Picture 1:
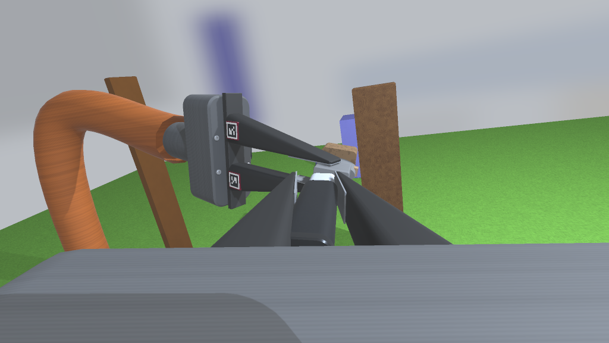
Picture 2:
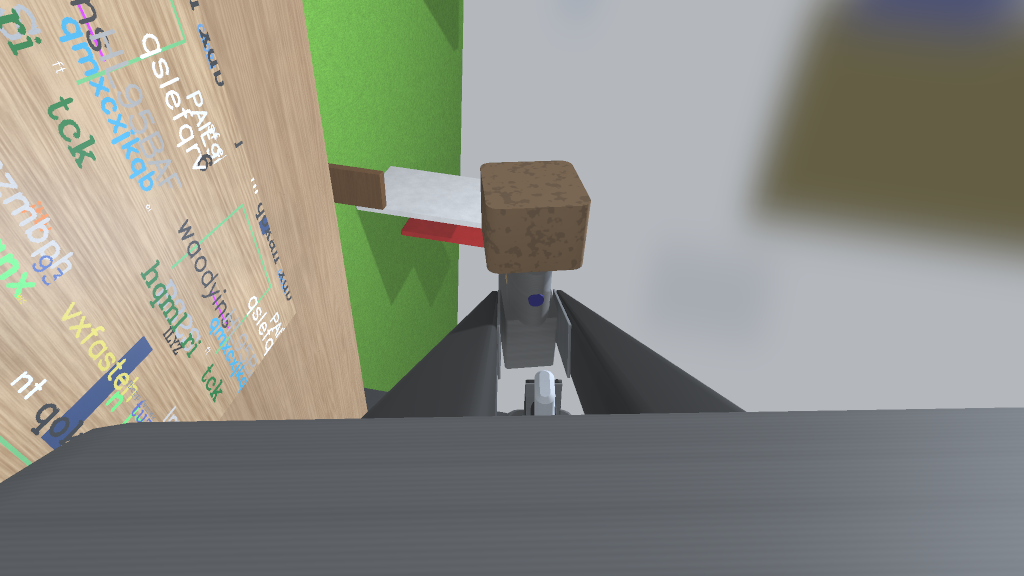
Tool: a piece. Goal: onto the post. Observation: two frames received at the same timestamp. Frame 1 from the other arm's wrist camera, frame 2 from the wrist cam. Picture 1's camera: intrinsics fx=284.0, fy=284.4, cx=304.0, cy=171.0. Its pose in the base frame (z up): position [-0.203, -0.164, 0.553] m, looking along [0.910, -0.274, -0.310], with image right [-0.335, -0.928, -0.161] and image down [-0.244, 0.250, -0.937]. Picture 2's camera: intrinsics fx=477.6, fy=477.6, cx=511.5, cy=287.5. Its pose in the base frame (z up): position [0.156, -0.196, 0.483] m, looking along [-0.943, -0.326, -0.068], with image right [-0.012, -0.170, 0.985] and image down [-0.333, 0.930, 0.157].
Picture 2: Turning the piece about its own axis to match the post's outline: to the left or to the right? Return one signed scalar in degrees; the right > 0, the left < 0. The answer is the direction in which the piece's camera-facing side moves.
-8
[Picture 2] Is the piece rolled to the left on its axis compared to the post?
No
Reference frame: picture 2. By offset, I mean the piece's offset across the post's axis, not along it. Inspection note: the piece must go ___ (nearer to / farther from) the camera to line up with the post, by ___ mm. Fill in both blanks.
Nearer to, 3.1 mm
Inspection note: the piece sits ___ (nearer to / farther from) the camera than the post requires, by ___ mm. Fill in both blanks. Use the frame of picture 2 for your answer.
Farther from, 3.1 mm
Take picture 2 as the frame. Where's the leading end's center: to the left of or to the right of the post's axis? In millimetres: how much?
Left, 7.8 mm
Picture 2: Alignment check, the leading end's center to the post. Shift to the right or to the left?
Right
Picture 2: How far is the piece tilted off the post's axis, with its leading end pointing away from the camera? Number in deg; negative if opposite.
-5
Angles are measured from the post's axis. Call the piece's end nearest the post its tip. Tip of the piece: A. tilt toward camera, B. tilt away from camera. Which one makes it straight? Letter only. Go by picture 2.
B
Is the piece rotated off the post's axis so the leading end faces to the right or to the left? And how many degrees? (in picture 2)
Left, 3°
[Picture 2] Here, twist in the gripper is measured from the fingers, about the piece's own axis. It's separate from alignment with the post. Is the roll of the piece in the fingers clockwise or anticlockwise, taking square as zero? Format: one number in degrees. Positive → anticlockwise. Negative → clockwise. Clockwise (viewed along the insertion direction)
6
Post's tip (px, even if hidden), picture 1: (323, 178)
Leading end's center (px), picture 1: (329, 181)
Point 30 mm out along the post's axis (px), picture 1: (326, 168)
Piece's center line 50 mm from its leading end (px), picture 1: (337, 163)
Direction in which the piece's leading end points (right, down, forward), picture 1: [-0.23, 0.28, -0.93]
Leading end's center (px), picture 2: (524, 342)
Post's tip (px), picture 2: (544, 383)
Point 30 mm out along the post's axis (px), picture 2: (546, 334)
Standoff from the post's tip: 22.1 mm
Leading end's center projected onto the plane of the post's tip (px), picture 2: (525, 377)
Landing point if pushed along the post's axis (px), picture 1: (328, 190)
